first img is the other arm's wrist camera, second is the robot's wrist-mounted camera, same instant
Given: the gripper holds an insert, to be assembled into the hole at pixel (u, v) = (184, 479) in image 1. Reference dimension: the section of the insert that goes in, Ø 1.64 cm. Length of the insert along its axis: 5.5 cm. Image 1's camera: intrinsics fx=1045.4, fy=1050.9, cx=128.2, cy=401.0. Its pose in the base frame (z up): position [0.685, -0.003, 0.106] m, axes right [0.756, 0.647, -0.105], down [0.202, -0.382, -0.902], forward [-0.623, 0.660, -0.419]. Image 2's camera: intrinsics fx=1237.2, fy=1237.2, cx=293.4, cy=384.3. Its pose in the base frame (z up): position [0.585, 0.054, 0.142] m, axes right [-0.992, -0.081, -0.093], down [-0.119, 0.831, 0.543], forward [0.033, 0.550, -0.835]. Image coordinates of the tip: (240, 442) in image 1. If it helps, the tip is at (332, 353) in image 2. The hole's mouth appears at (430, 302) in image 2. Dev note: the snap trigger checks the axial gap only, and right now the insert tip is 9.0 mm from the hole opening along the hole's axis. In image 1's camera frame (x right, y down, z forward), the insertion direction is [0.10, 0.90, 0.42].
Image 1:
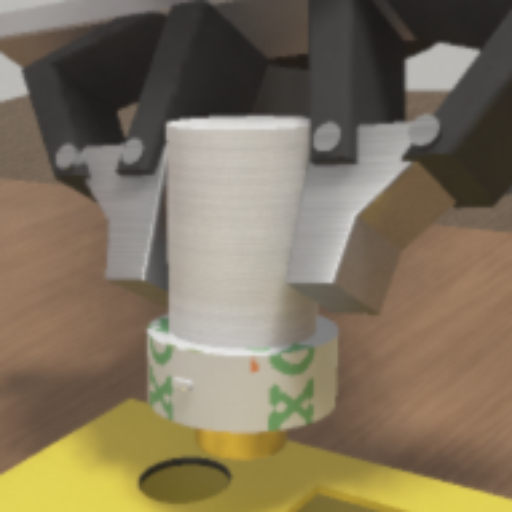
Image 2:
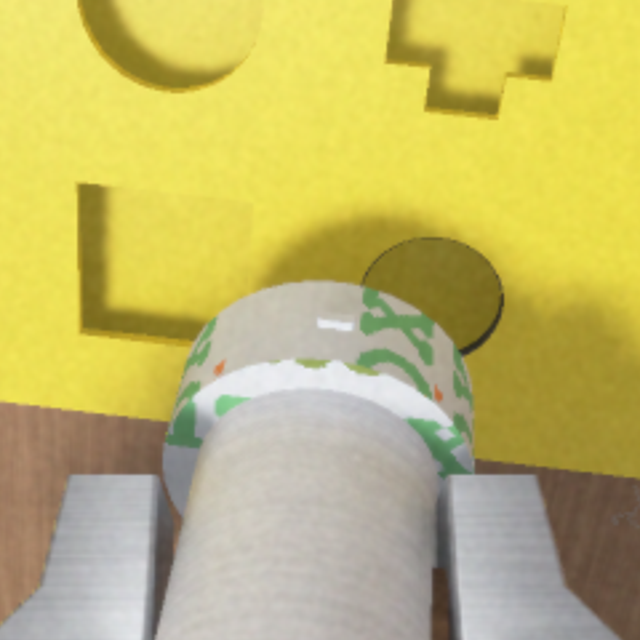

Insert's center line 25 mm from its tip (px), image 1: (242, 305)
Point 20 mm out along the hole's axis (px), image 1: (175, 381)
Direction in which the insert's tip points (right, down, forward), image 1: [0.02, 0.94, 0.33]
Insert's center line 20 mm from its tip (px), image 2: (317, 473)
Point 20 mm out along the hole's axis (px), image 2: (430, 392)
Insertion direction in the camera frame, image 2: [0.09, -0.54, 0.83]
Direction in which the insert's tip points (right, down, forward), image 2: [0.10, -0.64, 0.76]
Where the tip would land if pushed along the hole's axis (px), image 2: (337, 315)
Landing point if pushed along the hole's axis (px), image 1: (243, 486)

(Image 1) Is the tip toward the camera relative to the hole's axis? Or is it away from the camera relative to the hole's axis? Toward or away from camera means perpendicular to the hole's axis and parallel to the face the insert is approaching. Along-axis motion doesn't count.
Toward

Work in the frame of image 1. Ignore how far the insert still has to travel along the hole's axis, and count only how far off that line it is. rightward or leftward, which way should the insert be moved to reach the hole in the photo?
leftward

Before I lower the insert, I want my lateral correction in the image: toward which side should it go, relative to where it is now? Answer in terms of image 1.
The left.

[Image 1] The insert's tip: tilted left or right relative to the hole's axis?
Left

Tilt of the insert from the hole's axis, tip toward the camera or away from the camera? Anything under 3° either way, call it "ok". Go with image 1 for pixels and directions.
Toward

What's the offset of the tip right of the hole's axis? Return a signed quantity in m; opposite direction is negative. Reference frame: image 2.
-0.0113

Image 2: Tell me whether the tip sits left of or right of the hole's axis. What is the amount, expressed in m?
0.0113 m left
